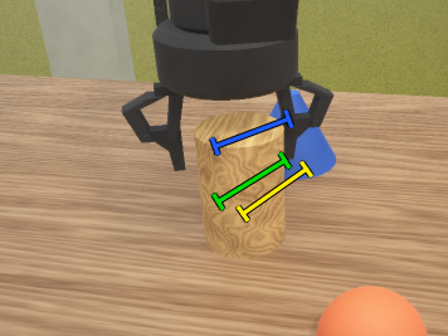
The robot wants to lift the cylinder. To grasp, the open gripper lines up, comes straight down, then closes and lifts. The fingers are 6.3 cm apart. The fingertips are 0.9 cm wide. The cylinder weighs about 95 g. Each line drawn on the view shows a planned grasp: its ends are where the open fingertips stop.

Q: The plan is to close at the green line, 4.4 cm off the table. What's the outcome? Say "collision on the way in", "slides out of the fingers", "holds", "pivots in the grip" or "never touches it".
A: holds
